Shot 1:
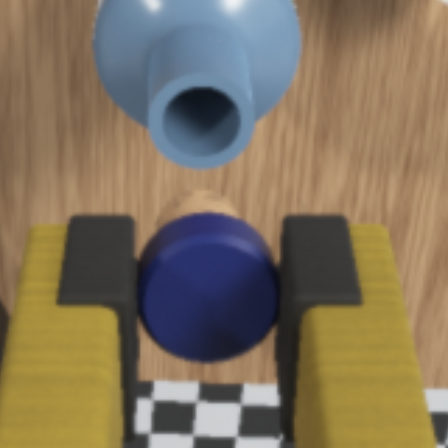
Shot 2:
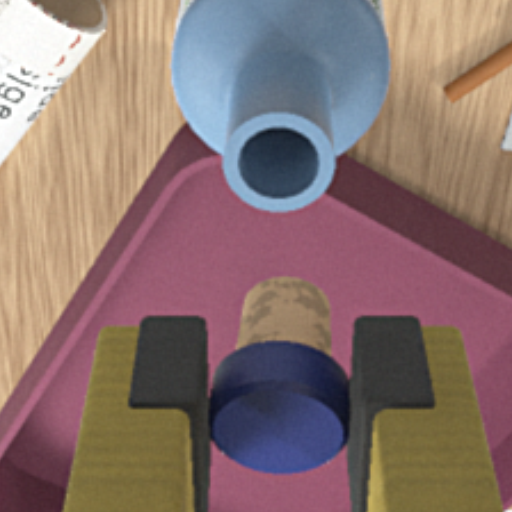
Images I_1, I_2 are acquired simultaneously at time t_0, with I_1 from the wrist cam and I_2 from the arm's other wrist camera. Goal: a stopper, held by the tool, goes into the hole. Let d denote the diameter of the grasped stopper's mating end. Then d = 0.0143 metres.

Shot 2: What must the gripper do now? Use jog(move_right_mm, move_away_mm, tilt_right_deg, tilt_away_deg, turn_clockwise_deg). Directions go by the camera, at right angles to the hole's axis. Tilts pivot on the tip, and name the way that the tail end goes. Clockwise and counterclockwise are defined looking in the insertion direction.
jog(-1.6, -1.7, 3, -7, 0)
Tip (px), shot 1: (197, 229)
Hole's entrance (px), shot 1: (201, 122)
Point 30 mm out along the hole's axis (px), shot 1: (206, 202)
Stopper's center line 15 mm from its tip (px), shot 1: (205, 271)
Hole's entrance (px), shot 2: (278, 163)
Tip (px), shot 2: (286, 309)
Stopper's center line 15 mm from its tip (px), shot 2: (281, 381)
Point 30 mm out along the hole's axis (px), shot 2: (277, 257)
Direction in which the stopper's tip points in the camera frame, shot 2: [0.06, -0.73, 0.68]
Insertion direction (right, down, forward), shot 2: [0.02, -0.64, 0.77]
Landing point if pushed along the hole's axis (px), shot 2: (287, 172)
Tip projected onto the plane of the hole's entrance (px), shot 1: (192, 113)
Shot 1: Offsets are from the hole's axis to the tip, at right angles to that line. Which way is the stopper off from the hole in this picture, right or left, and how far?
Left, 2 mm
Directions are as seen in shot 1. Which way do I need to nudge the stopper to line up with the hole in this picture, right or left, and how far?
Right, 2 mm
